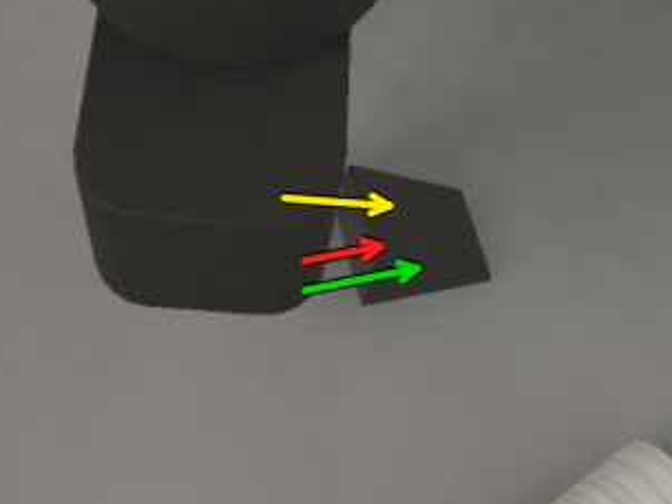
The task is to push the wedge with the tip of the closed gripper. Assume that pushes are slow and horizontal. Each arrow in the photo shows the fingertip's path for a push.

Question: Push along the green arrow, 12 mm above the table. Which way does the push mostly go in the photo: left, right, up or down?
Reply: right

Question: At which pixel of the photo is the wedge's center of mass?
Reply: [399, 236]

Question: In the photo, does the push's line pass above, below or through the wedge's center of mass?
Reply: Below it

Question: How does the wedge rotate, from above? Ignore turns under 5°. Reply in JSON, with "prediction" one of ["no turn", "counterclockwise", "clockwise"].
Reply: {"prediction": "counterclockwise"}
